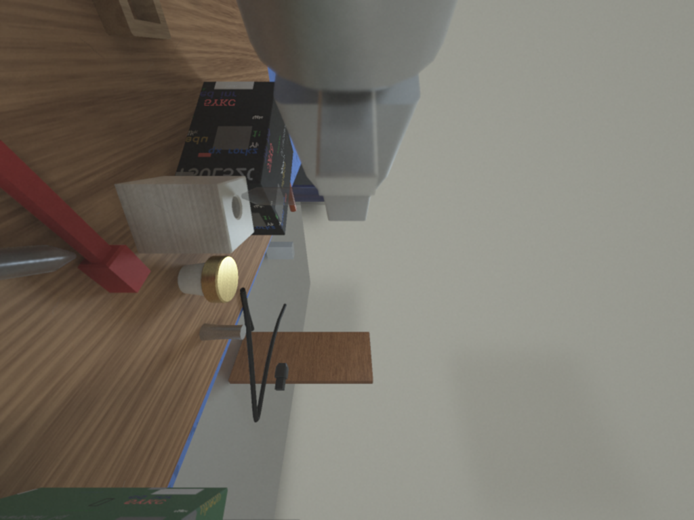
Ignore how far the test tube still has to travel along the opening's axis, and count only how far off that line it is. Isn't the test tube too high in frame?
Yes
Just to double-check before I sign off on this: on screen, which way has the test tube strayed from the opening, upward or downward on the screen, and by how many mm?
Upward, 6 mm
